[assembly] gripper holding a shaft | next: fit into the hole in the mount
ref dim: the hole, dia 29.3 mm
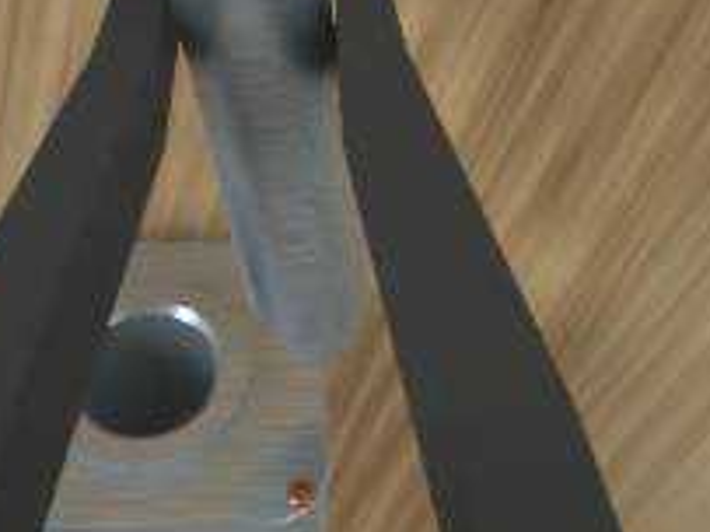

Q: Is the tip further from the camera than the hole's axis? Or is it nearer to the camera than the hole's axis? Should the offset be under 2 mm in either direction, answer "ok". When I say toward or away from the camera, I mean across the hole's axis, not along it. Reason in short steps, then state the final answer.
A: Tip at (320, 330), hole at (146, 366)
Gap along the axis ≈ 17.7 mm
Pushed straight in, it lands at (318, 386)
Its miss has a component of 30.7 px nearer to the camera
Scale that way ≈ 4.26 px/mm
Offset = 30.7 / 4.26 = 7.2 mm
=> Nearer
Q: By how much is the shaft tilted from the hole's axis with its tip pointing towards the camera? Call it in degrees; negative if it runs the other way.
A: 0
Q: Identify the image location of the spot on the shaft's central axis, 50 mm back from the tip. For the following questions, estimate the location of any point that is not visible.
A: (281, 143)
